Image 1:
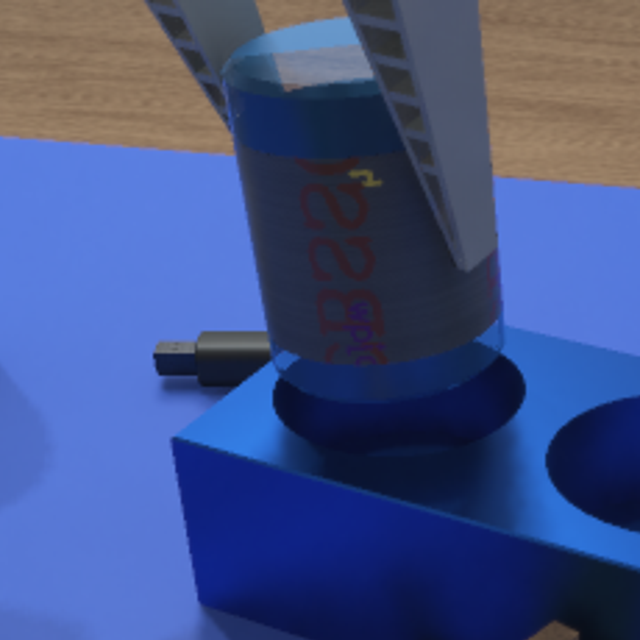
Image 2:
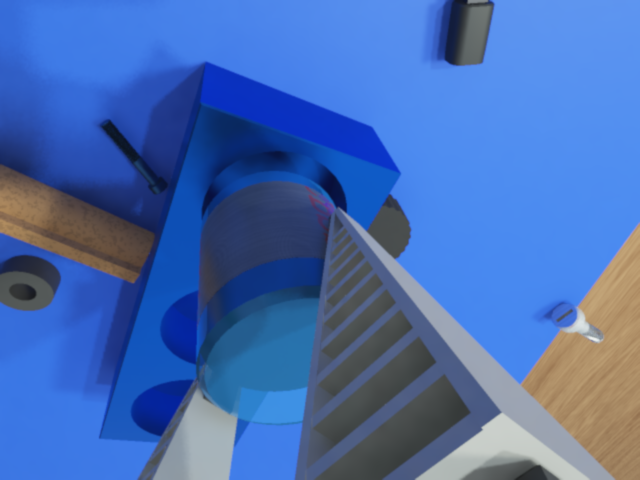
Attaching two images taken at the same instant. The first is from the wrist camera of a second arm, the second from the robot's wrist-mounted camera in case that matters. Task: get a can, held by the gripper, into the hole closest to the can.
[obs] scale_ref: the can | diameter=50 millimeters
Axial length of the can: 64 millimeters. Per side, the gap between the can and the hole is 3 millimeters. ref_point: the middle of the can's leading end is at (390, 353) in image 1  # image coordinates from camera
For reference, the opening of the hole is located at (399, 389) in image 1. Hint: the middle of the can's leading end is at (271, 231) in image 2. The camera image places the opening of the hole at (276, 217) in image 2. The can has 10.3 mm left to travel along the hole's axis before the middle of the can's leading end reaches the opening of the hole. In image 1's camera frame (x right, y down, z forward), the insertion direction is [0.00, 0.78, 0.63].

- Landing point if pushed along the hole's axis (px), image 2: (269, 215)

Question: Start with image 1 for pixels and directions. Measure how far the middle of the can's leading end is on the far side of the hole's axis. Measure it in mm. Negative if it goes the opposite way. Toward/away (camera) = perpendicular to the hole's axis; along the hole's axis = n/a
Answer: -2.5
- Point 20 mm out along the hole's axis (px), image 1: (394, 306)
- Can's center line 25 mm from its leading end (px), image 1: (376, 242)
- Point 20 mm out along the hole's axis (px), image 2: (281, 249)
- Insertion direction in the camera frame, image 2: [-0.16, -0.61, 0.78]
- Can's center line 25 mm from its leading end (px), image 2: (280, 273)

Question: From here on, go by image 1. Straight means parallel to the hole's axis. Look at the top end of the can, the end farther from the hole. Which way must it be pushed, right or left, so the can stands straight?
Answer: Right

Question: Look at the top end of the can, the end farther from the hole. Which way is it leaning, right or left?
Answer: Left

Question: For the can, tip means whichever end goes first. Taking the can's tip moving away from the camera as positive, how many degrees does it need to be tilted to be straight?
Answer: 3°

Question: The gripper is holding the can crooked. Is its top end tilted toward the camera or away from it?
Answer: away
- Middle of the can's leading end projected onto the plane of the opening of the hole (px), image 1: (393, 395)

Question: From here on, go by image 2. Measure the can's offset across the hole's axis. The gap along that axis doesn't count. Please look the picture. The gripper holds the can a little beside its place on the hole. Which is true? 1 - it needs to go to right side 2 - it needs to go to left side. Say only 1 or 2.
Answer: 1

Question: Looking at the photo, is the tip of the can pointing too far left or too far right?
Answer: It's pointing too far left.

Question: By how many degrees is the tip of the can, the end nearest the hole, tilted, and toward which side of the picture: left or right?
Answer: 2° to the left

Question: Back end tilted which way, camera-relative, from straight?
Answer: Toward the camera.

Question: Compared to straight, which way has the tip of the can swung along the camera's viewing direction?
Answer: Away from the camera
